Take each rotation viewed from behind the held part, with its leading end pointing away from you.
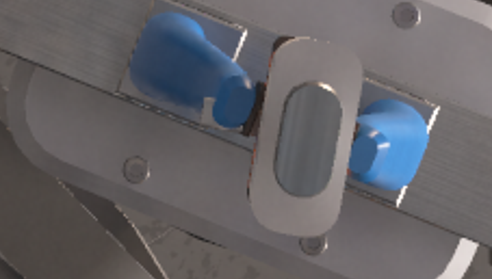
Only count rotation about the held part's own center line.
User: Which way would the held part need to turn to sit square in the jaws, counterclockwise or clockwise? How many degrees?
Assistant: 11.9 degrees counterclockwise
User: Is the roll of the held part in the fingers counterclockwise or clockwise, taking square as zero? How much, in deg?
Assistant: 11.9 degrees clockwise
